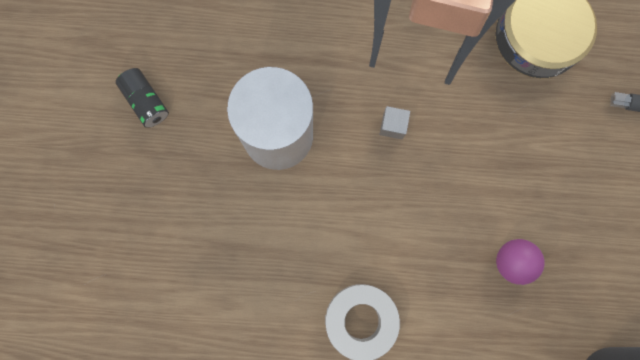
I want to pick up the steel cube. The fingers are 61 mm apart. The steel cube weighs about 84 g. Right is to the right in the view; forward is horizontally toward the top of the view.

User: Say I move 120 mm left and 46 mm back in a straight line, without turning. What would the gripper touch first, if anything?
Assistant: The steel cylinder
